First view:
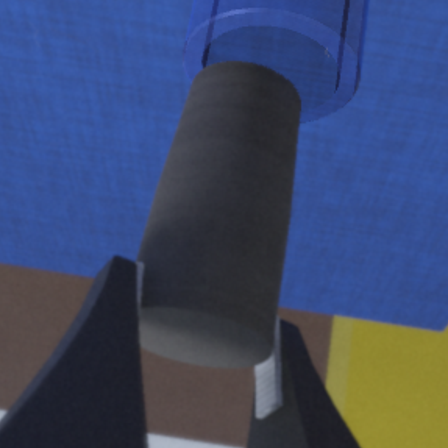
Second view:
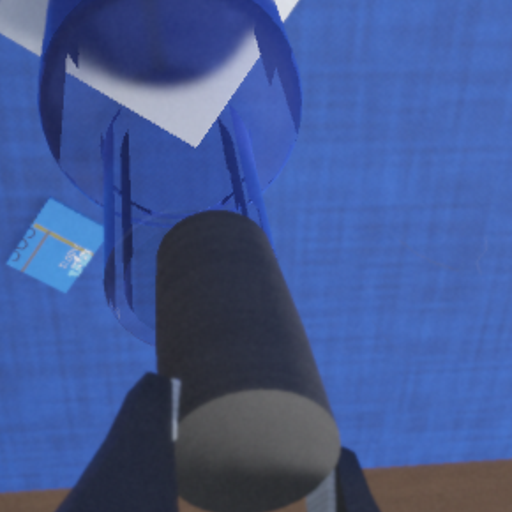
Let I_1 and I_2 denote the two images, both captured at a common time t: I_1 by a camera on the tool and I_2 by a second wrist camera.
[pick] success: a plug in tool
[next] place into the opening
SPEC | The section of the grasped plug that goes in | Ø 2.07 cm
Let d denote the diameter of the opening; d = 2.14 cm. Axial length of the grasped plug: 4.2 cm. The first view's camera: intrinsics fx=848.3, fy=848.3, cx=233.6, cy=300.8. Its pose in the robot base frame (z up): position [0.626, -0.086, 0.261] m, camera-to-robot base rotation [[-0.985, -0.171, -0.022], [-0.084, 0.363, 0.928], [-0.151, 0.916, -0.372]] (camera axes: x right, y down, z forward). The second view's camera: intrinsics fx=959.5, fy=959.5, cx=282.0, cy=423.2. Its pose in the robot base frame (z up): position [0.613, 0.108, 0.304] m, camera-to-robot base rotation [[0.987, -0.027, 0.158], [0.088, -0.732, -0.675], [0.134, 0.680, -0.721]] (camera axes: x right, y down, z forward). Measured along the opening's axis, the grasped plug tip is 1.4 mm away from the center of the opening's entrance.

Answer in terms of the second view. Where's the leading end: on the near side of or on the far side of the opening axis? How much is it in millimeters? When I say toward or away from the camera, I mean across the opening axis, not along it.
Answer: near side, 5.0 mm
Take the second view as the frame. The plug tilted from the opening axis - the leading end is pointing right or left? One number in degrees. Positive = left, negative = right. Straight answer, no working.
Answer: +1.4
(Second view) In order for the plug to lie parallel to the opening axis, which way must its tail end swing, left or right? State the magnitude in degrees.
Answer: left, 1.4°
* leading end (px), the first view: (245, 98)
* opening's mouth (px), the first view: (270, 73)
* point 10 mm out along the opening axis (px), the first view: (261, 127)
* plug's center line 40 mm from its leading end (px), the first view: (197, 329)
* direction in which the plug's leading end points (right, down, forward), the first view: [0.18, -0.90, 0.39]
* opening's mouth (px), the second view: (193, 285)
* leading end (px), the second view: (214, 260)
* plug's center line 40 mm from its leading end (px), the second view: (250, 447)
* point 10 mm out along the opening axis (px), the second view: (197, 323)
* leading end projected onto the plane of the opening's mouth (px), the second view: (213, 255)
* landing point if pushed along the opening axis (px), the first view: (247, 90)
